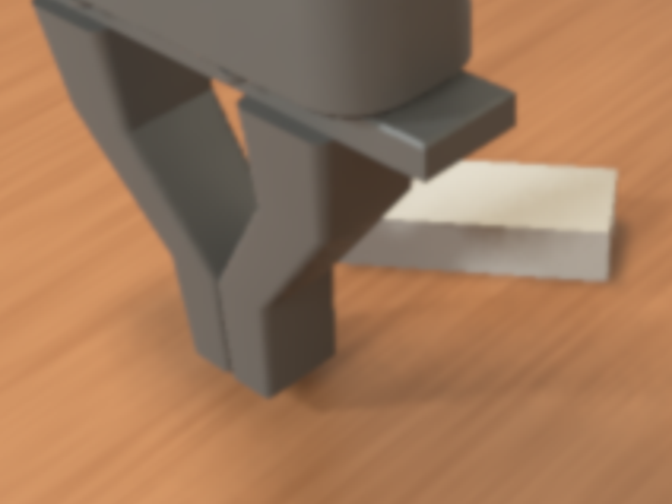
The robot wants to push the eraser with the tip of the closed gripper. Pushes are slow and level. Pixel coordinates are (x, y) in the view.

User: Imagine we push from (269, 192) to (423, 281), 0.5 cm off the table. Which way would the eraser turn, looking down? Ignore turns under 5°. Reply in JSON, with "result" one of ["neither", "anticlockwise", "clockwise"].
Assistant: {"result": "anticlockwise"}
